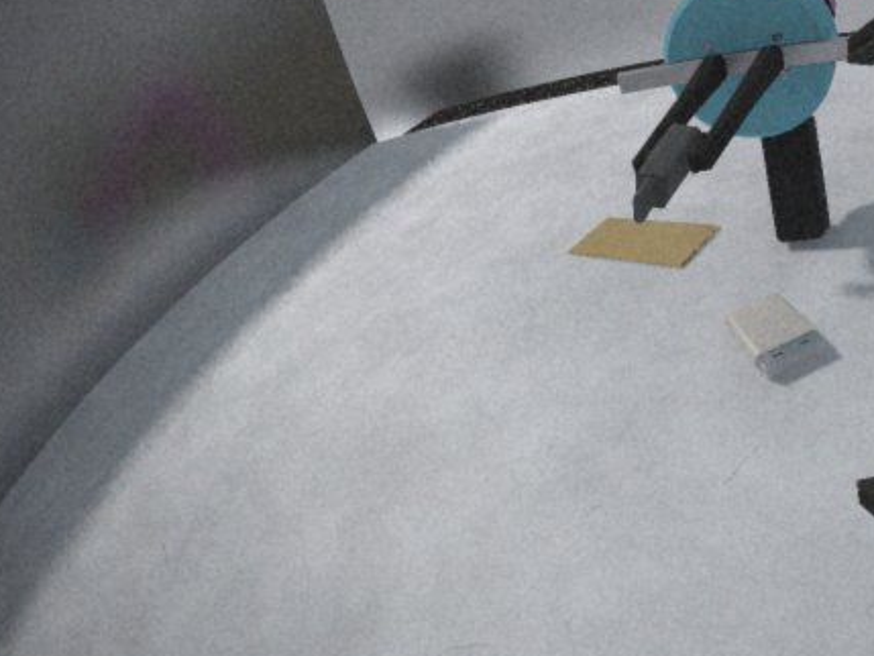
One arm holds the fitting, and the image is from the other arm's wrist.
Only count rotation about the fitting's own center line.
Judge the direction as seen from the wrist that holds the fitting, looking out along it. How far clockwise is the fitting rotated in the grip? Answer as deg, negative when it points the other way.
-16.9
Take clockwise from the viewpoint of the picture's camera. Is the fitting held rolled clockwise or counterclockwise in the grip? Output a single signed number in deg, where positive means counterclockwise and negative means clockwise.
-16.9
